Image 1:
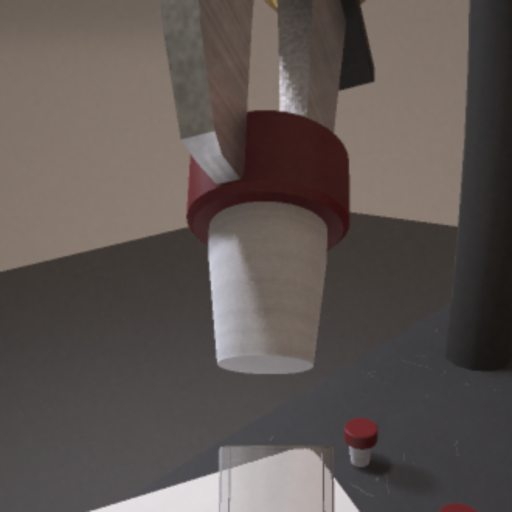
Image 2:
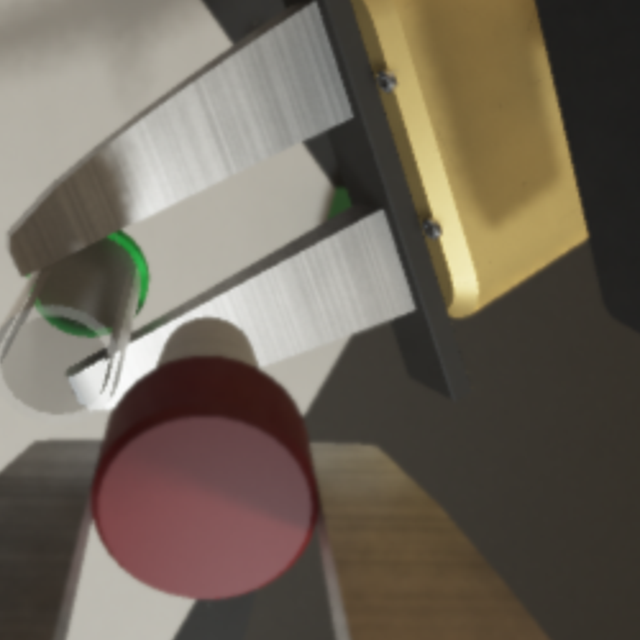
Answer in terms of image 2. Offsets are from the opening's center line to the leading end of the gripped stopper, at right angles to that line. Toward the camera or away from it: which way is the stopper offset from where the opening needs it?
Toward
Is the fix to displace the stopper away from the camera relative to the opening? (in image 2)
Yes
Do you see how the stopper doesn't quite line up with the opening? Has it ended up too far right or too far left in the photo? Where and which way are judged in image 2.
It's ended up too far right.
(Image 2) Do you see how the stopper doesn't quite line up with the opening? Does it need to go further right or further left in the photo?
It needs to go further left.
